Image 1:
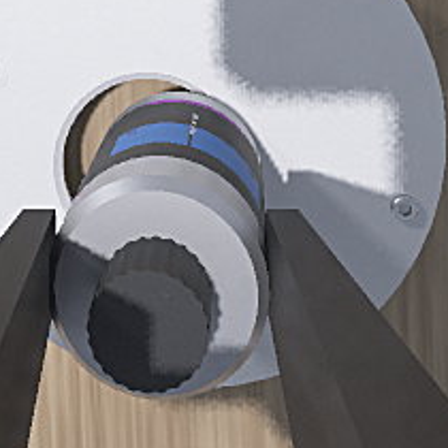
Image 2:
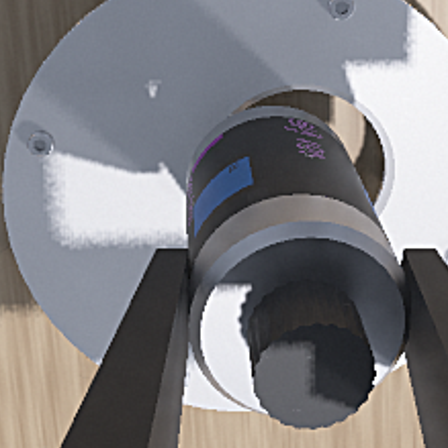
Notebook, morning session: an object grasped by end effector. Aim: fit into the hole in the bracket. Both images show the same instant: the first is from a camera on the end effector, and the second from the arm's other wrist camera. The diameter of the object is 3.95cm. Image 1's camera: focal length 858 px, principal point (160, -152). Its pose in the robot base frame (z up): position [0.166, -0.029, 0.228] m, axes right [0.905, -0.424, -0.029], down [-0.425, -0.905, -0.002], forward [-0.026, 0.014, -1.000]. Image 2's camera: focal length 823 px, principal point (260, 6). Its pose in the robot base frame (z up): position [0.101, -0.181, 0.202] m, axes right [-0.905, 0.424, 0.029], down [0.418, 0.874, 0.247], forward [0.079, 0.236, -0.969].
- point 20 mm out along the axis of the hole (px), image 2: (307, 213)
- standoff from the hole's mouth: 3.1 mm

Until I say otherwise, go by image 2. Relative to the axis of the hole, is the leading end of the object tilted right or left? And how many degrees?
4° left
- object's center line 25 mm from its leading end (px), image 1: (170, 215)
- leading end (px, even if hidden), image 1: (179, 171)
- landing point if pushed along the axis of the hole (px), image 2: (268, 174)
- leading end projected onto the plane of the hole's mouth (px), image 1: (179, 166)
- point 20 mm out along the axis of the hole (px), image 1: (143, 200)

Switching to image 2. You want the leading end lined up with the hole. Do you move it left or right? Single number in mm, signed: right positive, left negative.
7.8

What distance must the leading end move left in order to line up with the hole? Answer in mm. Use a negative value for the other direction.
-7.8
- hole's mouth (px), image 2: (300, 173)
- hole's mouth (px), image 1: (147, 166)
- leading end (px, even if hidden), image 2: (269, 179)
